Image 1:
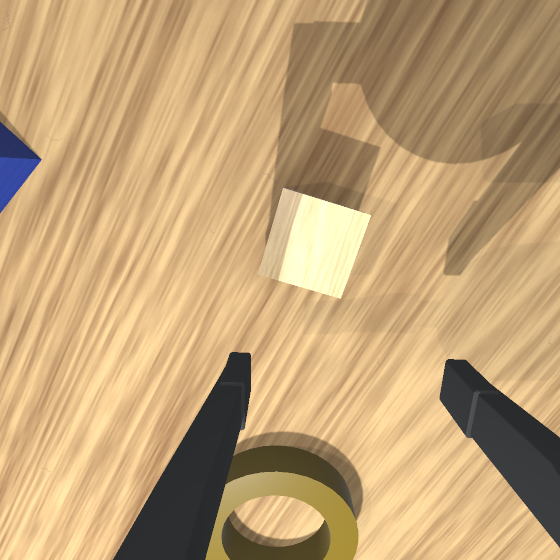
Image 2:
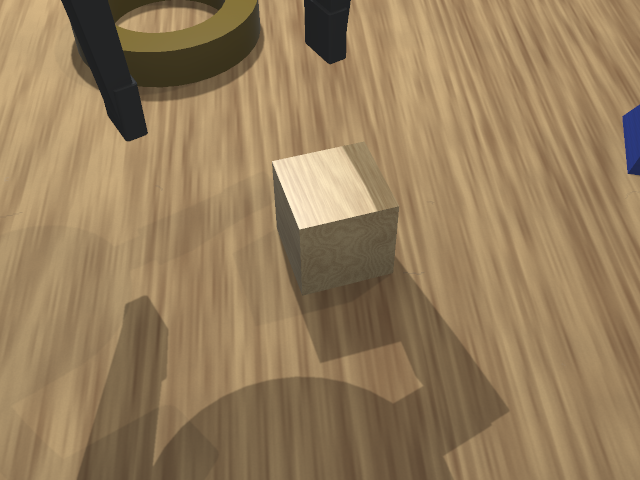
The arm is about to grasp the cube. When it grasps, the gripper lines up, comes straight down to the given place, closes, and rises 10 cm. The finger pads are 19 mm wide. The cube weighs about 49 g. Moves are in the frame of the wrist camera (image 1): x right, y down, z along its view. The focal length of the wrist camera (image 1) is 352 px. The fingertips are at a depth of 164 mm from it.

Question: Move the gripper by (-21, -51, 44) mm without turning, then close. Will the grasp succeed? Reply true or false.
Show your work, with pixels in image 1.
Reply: Open fingertips: (221, 267) and (372, 272)
Their height above the table: 10 mm
Way in: clear.
The fingers overlap it by 33 mm from their tips.
Width at the pads: 45 mm
Once gripped, the pads press on it about 10° from head-on.
Weight: about 49 g
Center of mass: (310, 238), 19 mm horizontally from the middle of where it's gripped
The pads can hold that.
Answer: true

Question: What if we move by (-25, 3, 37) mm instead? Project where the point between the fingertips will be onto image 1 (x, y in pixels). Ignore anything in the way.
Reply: (289, 364)

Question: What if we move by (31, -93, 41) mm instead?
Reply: (386, 197)
